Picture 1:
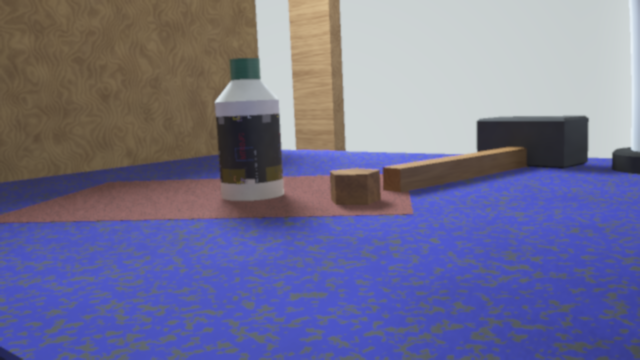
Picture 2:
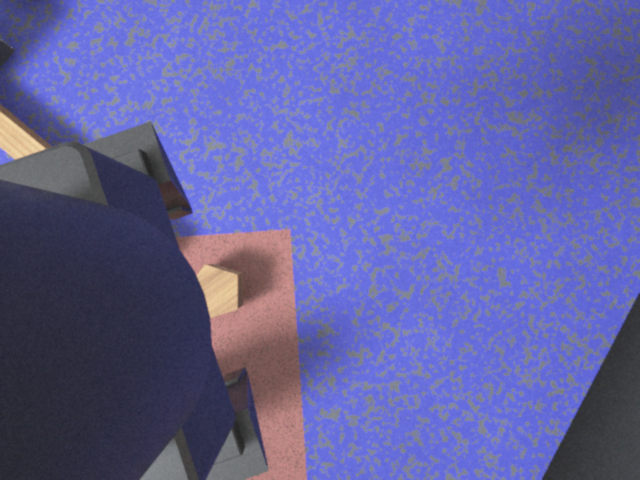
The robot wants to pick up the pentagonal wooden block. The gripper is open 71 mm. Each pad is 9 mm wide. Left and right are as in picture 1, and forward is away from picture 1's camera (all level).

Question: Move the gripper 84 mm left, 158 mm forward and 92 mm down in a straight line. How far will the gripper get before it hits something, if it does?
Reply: About 106 mm
